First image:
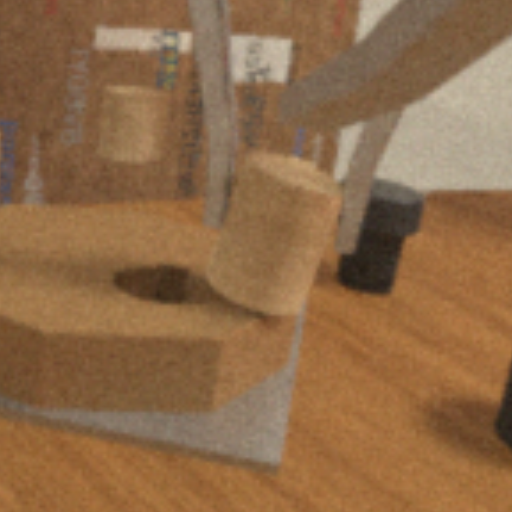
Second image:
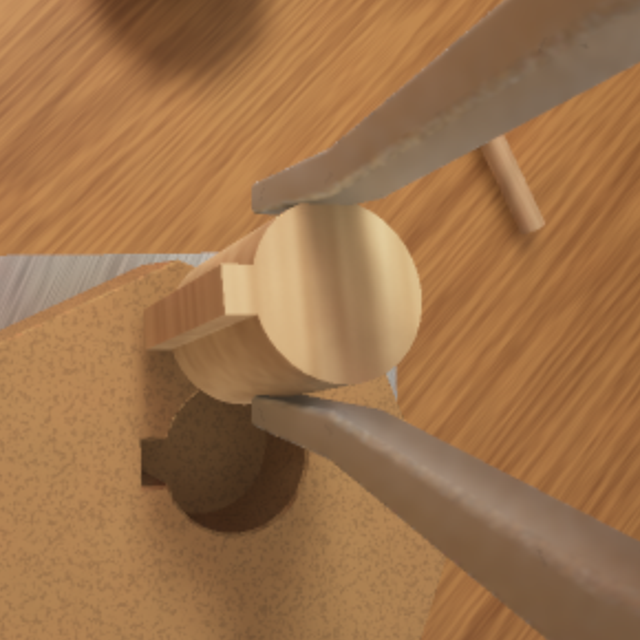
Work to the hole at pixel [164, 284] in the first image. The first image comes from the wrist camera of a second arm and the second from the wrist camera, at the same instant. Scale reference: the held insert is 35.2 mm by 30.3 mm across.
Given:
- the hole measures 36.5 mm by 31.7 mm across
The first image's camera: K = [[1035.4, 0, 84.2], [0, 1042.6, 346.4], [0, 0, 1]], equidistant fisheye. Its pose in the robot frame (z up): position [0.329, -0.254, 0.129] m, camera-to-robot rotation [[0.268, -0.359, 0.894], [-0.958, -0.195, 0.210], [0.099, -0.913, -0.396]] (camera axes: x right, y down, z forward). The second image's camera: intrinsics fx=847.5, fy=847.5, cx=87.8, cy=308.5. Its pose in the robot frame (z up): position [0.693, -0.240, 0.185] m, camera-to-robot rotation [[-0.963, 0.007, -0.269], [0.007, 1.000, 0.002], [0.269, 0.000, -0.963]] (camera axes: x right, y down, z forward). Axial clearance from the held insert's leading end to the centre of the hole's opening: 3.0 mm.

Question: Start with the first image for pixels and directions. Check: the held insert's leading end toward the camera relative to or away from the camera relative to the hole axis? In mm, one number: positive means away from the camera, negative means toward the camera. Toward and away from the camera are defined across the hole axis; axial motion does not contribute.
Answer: -1.9
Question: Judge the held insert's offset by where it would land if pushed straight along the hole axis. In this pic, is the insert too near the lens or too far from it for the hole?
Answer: Too near
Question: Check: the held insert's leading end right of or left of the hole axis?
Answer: Right
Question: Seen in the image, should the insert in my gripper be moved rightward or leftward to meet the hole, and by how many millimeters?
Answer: Leftward, 26.2 mm
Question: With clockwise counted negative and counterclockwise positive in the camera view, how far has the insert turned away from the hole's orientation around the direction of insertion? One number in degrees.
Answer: -1.6°
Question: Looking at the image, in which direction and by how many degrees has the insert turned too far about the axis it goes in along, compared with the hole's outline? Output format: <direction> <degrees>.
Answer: clockwise 1.6
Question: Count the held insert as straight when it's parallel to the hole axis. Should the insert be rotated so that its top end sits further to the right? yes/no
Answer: no
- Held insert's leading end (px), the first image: [253, 290]
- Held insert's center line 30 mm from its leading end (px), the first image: [288, 197]
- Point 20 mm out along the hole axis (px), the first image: [173, 220]
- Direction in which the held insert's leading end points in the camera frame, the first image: [-0.28, 0.86, 0.42]
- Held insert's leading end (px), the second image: [238, 329]
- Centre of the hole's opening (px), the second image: [237, 456]
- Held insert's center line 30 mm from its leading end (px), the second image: [314, 299]
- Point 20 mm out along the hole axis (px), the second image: [285, 475]
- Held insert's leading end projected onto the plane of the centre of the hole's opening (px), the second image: [232, 328]
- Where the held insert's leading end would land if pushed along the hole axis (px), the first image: [251, 300]
